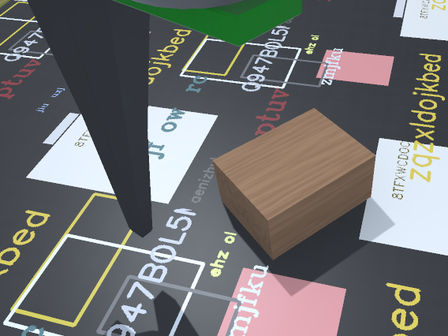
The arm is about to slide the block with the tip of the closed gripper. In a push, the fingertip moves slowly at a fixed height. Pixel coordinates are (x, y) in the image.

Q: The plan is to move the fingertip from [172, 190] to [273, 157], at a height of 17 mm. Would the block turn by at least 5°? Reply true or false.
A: true
